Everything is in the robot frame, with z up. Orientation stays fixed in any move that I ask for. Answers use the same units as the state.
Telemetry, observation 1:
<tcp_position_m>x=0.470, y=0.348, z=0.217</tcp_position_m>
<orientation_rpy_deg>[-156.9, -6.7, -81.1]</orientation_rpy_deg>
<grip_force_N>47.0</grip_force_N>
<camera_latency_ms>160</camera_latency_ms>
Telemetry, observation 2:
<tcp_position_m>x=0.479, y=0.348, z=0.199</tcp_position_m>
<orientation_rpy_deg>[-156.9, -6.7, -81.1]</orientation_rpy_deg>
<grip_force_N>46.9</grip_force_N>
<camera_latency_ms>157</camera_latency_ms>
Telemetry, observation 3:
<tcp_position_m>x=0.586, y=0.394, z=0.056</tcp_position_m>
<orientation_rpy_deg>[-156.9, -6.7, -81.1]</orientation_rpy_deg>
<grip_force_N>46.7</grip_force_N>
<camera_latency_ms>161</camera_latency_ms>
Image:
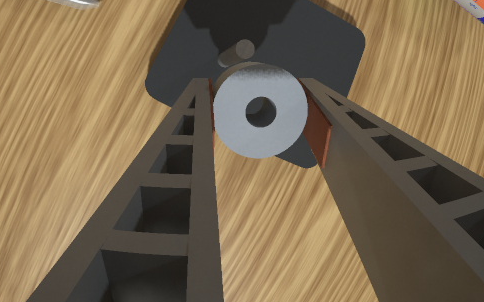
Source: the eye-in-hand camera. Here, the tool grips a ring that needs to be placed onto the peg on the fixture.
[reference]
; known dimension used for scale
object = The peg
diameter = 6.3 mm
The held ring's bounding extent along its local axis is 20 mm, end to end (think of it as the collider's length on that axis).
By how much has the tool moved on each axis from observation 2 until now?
x=0.107, y=0.046, z=-0.143
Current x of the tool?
0.586 m
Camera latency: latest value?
161 ms
